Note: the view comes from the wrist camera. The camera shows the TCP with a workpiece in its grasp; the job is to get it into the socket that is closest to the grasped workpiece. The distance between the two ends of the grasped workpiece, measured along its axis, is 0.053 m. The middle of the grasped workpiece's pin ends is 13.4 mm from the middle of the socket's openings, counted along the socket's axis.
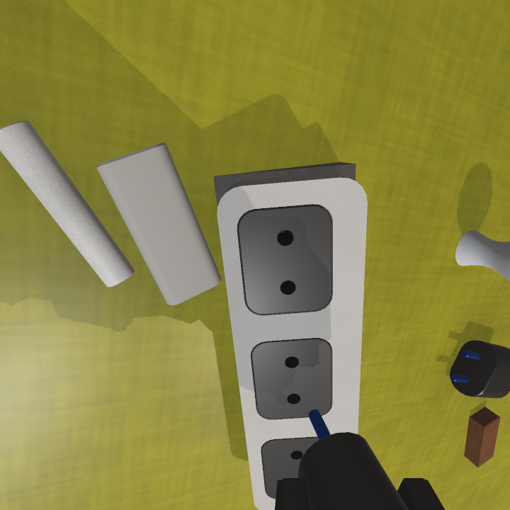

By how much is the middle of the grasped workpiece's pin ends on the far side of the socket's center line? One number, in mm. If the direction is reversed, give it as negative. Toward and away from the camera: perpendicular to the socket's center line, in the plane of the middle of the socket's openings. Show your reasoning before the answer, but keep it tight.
Tip at (311, 432), socket at (292, 381)
Gap along the axis ≈ 13.4 mm
Pushed straight in, it lands at (306, 404)
Its miss has a component of 24.6 px farther from the camera
Scale that way ≈ 1.87 px/mm
Offset = 24.6 / 1.87 = 13.2 mm
Answer: 13.2
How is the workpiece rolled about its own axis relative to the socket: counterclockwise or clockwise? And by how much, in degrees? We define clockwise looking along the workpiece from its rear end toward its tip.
5° clockwise
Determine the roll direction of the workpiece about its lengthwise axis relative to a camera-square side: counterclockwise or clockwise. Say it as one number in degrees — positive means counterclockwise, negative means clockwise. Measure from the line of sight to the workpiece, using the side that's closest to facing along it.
-21
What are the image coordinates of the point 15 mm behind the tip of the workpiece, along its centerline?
(328, 470)
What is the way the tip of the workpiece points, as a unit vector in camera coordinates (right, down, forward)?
[-0.19, -0.30, 0.93]
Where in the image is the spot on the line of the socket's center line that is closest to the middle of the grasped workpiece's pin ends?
(297, 407)
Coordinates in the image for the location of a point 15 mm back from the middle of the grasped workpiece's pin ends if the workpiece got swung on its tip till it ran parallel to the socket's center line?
(320, 472)
